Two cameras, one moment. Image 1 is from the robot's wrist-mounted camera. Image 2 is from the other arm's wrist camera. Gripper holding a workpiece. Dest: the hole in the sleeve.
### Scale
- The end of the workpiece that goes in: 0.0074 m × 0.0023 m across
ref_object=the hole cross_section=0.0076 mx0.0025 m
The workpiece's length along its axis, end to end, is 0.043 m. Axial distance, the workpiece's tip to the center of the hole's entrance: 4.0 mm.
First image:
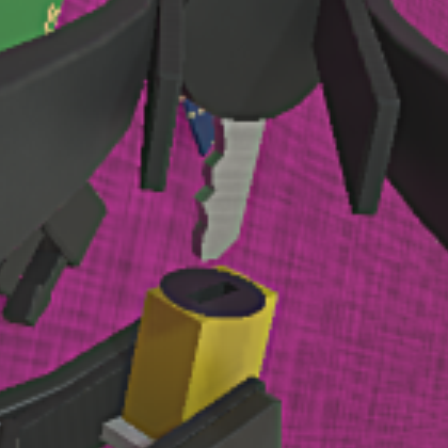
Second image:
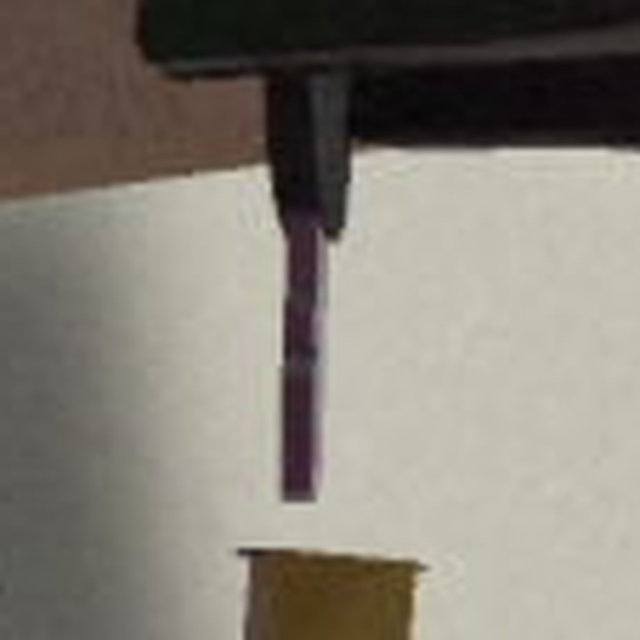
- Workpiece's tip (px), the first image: (204, 256)
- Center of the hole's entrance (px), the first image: (213, 292)
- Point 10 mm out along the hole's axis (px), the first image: (227, 221)
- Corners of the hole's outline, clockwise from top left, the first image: (185, 295), (225, 281), (240, 289), (200, 304)
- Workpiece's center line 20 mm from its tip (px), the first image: (238, 106)
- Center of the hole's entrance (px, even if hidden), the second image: (330, 561)
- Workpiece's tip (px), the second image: (298, 498)
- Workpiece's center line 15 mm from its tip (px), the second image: (304, 281)
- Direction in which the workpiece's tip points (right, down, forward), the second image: [-0.05, 0.96, -0.27]
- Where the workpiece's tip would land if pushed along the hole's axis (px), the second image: (292, 558)
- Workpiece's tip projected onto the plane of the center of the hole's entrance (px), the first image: (198, 284)

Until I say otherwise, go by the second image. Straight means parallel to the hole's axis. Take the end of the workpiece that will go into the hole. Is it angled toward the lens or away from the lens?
Toward the lens

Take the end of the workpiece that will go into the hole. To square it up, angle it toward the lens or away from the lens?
Away from the lens

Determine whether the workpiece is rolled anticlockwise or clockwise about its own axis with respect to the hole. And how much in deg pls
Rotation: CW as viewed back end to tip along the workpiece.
15 deg clockwise

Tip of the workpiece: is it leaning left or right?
Right.

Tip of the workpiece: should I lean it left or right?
Left.

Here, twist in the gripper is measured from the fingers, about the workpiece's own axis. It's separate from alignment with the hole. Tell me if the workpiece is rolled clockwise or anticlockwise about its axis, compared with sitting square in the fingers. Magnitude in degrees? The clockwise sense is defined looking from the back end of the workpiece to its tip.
32 deg anticlockwise

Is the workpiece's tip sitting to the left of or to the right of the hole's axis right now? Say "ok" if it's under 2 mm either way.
Left

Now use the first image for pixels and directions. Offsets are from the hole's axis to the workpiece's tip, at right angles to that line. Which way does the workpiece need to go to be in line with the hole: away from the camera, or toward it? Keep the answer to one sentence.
It needs to go toward the camera.

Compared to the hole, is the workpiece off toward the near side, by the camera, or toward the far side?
Toward the far side, 1.6 mm.
